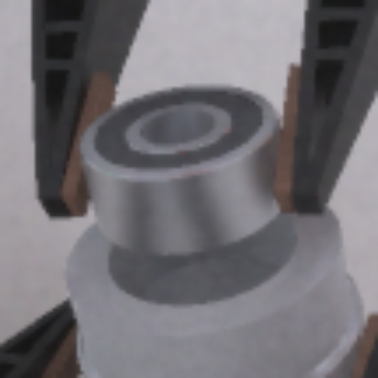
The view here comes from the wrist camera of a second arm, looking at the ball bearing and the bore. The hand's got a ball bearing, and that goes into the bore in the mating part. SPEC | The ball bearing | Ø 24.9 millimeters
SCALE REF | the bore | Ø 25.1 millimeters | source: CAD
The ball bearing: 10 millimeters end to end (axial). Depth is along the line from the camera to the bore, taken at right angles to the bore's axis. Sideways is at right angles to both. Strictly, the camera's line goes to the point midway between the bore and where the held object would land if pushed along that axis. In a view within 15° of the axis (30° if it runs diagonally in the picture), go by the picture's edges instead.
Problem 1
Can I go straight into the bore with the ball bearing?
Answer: Yes. It's lined up and straight, so guide it straight in.
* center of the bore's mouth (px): (201, 247)
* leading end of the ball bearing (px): (191, 199)
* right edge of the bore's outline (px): (295, 228)
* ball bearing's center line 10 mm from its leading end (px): (178, 127)
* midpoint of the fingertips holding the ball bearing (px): (175, 207)
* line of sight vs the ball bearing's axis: 61°
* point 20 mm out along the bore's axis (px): (174, 106)
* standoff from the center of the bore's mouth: 7.2 mm
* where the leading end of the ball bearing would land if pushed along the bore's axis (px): (201, 247)
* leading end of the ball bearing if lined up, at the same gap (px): (191, 199)
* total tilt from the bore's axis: 0°
